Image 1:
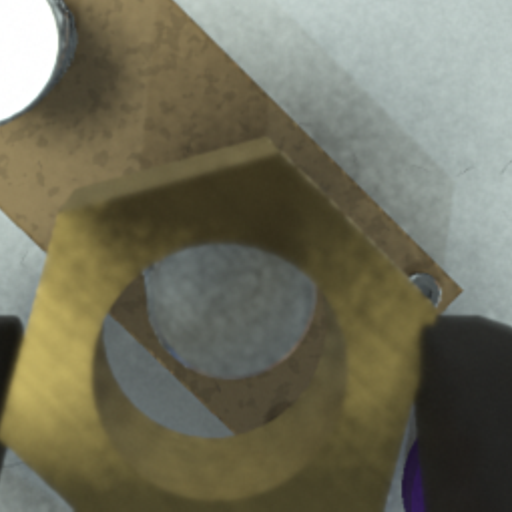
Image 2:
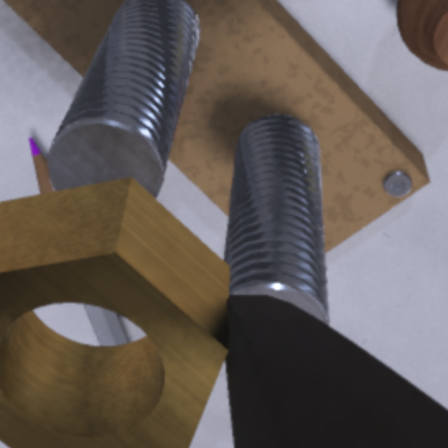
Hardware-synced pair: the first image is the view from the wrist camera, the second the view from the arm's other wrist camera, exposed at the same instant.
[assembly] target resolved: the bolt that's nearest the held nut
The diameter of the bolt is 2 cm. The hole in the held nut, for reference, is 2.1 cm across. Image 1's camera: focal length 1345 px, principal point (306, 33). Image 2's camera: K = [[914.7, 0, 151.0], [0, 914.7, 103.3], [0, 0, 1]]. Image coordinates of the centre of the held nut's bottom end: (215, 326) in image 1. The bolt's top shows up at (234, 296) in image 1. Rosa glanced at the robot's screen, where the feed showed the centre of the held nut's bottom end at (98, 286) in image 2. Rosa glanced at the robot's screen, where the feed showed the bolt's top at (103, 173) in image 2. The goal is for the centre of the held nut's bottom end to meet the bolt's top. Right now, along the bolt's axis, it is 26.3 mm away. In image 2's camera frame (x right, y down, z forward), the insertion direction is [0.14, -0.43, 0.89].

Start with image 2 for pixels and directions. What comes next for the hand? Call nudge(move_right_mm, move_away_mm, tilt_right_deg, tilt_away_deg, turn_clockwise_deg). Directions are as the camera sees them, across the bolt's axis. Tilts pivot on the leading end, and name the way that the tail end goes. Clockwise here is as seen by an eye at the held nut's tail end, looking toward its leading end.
nudge(-4.7, -1.2, -3, 1, 0)
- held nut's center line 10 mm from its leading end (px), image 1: (218, 351)
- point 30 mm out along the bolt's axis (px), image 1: (264, 361)
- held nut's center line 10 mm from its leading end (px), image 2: (87, 334)
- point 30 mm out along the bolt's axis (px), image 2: (61, 285)
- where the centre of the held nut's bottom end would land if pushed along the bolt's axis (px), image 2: (128, 188)
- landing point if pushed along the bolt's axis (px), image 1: (197, 275)
